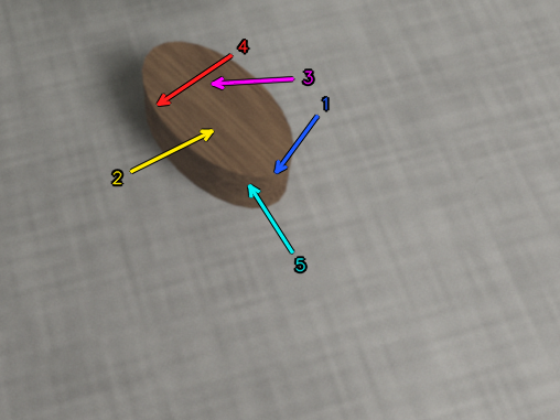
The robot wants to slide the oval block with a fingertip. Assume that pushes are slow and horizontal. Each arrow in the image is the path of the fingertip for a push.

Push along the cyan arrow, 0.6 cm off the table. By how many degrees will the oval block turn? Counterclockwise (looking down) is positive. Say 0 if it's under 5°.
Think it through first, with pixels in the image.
The push goes from [292, 251] to [250, 186].
In the image, it goes mostly up.
The center of mass is at [215, 124]. Projected to the push's height, it's at [215, 133].
The push's line passes through the center of mass.
Pushing up, through the center of mass, slides it with almost no turn.
Answer: 0
